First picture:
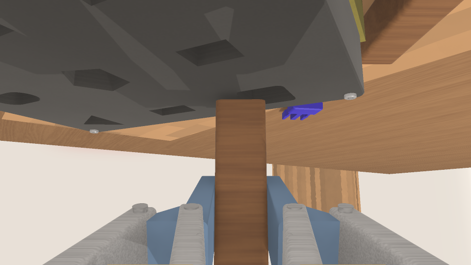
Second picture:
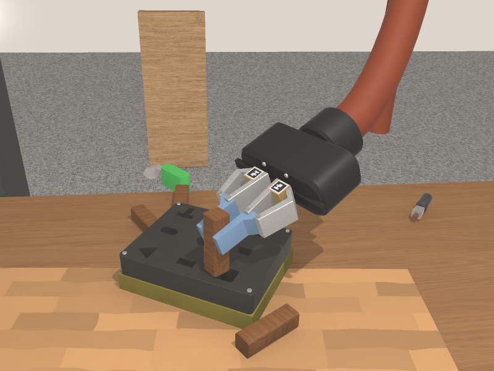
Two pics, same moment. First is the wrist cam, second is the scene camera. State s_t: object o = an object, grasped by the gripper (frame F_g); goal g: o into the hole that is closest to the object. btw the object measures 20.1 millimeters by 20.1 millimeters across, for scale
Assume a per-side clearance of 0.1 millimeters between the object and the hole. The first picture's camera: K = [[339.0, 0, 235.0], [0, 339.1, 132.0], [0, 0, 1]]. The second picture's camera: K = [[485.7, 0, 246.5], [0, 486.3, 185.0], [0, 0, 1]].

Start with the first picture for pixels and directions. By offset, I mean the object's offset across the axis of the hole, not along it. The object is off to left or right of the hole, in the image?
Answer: Left
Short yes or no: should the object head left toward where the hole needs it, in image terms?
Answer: No
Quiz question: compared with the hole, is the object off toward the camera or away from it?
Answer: Away from it
